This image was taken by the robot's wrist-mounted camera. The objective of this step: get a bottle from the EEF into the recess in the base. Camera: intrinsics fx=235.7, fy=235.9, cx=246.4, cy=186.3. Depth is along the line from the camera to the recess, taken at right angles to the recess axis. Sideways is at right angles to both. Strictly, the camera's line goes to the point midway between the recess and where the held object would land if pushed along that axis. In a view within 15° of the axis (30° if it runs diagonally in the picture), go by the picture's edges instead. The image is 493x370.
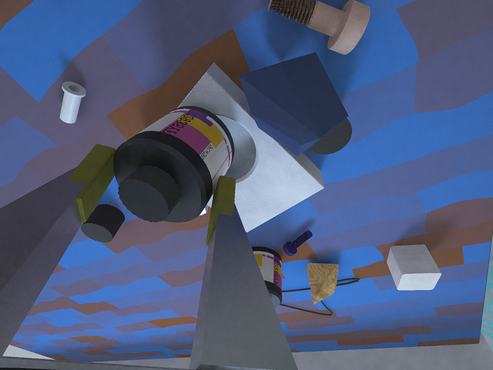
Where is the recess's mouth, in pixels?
(217, 153)

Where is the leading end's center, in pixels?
(198, 143)

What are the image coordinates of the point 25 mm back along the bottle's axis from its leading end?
(182, 161)

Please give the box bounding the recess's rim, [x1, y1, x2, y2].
[178, 116, 255, 183]

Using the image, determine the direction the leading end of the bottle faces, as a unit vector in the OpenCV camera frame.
[0.25, -0.57, 0.78]

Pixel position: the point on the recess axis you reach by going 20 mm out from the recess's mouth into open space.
(211, 169)

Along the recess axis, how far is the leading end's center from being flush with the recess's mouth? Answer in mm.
4 mm

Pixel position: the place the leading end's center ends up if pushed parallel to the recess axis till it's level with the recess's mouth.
(200, 140)

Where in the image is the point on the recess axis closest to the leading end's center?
(215, 156)

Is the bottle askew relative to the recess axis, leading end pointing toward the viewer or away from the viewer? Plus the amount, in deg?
1° away

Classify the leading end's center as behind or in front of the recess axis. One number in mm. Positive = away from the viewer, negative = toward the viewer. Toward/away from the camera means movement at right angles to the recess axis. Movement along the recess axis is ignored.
-5

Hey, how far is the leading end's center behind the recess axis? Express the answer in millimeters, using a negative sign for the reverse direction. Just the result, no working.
-5

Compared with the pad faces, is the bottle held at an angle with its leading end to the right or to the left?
Right

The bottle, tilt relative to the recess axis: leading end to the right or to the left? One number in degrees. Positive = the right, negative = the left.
10

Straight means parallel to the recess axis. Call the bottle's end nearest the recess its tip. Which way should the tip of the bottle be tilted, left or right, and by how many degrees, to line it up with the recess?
Left, 10 degrees

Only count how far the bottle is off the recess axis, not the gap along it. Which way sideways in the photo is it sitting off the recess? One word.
left

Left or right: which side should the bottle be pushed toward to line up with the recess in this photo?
right
